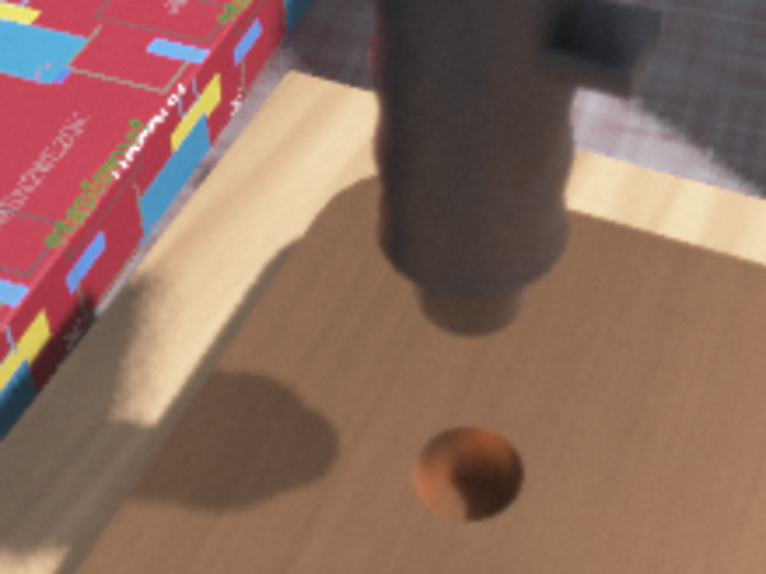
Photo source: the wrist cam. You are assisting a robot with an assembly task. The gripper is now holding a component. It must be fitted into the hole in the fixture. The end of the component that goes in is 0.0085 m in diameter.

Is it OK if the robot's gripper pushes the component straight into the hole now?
Yes. It's lined up and straight, so slide it straight in.
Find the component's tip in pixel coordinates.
(471, 294)
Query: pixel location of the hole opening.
(468, 473)
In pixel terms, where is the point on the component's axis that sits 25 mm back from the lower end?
(475, 33)
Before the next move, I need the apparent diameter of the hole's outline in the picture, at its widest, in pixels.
111 px
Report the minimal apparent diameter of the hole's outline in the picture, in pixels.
95 px
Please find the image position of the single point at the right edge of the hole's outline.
(524, 473)
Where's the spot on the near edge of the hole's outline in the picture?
(467, 522)
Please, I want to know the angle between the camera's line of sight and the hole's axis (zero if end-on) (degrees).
34°
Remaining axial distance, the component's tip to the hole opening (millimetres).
22.4 mm
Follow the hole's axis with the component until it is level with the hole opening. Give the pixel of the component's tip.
(468, 473)
